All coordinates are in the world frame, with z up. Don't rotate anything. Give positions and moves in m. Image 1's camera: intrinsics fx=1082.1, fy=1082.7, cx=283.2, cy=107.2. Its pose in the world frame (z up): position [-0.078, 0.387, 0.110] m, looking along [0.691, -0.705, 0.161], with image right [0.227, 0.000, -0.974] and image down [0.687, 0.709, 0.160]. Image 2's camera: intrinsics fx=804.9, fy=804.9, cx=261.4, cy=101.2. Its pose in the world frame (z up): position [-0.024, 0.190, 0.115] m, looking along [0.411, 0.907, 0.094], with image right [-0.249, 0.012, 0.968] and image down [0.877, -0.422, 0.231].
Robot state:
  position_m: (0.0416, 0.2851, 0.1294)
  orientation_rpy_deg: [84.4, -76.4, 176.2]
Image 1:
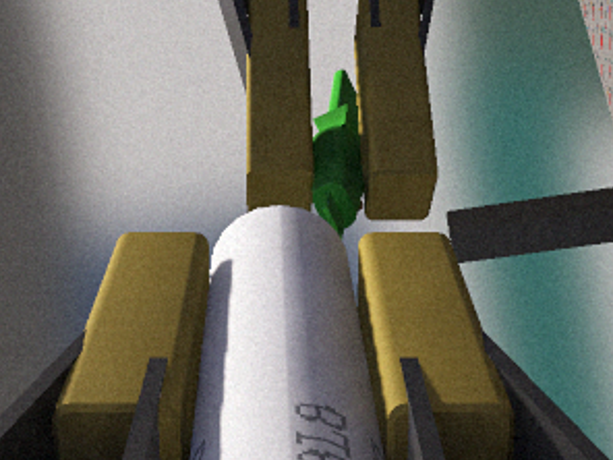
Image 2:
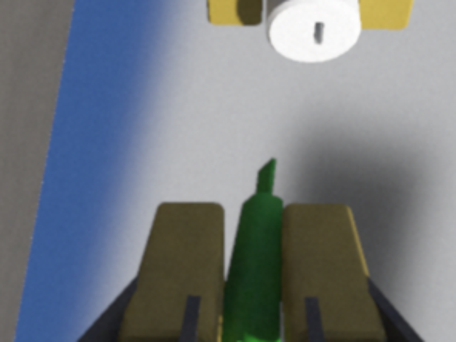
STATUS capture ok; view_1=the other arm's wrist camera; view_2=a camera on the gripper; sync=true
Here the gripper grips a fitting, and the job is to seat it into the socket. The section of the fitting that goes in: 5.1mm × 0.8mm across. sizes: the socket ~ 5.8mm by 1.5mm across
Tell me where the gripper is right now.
(0.0416, 0.2851, 0.1294)
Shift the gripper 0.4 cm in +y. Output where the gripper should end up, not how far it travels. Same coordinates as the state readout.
(0.0416, 0.2891, 0.1294)
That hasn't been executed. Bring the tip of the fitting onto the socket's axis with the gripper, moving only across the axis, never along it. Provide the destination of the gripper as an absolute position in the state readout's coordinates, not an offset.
(0.0364, 0.2834, 0.1366)
